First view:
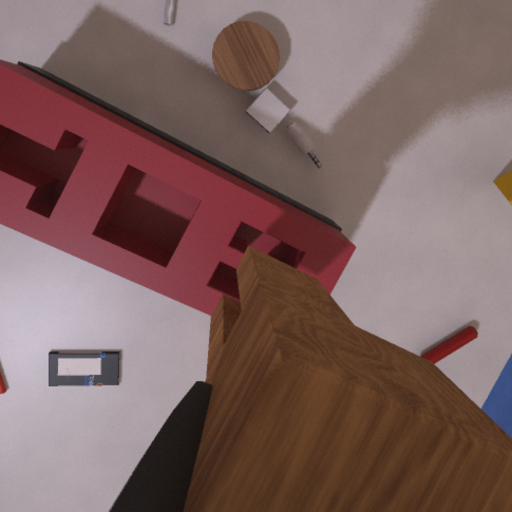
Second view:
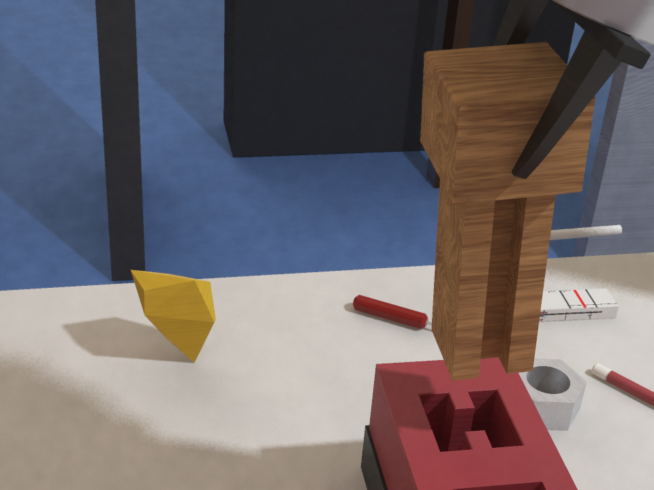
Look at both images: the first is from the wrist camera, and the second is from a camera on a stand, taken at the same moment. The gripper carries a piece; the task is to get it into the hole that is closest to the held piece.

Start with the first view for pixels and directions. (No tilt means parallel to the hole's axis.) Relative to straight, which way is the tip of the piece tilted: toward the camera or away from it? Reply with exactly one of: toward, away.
away
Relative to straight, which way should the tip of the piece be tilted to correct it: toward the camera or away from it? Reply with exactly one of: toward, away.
toward
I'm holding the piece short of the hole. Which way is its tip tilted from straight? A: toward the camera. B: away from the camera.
B
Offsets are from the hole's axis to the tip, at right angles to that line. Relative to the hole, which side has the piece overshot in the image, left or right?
Right
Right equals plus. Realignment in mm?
-1.5 mm
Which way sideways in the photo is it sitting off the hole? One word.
right
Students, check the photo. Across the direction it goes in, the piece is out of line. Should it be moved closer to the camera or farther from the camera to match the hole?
Closer
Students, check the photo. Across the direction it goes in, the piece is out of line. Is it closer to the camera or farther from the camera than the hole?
Farther
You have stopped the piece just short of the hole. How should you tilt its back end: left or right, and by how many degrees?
Left, 1.9°
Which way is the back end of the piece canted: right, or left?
It's canted right.
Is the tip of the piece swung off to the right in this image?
No.
